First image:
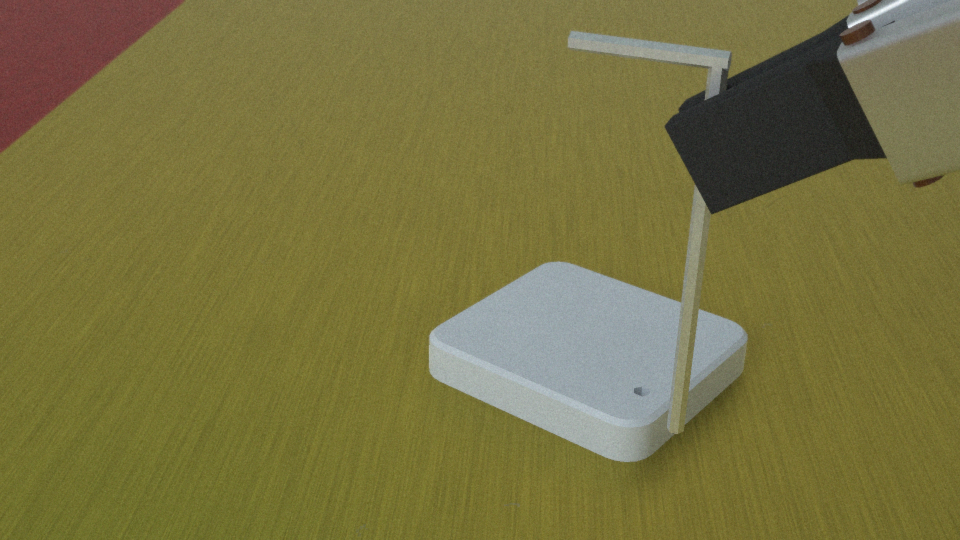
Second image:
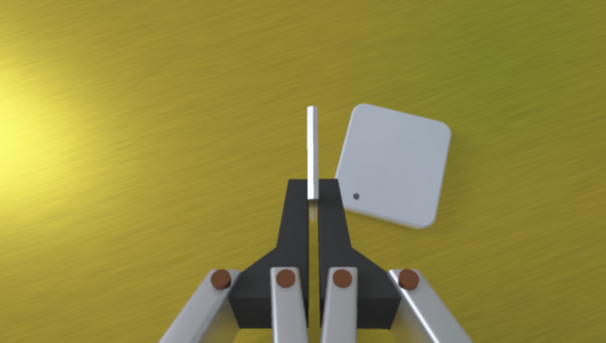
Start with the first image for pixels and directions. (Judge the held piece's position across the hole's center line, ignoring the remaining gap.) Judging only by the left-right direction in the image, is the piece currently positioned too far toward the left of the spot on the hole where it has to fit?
No
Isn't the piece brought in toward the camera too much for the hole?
Yes
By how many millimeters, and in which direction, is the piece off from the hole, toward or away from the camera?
24.7 mm toward the camera
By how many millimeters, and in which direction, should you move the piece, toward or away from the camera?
24.7 mm away from the camera
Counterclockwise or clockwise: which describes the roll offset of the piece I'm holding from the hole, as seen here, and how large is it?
Counterclockwise, 16°.
